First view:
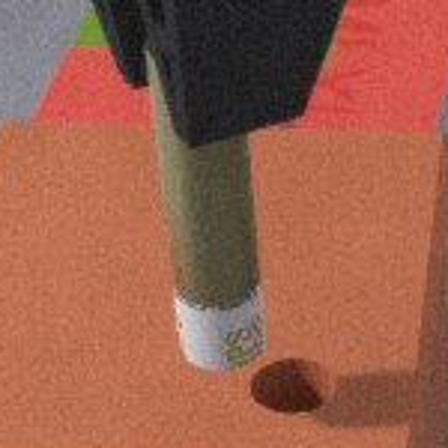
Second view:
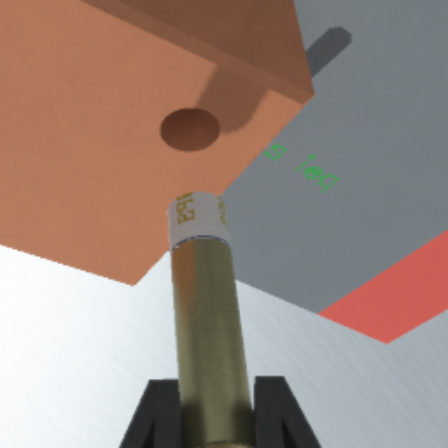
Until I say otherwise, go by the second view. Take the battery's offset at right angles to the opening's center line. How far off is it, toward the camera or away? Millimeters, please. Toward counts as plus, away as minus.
-9.3 mm
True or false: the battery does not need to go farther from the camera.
True
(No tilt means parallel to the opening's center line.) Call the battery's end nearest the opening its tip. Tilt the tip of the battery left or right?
Right
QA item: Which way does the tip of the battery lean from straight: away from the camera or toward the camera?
The tip leans 2.2° toward the camera.
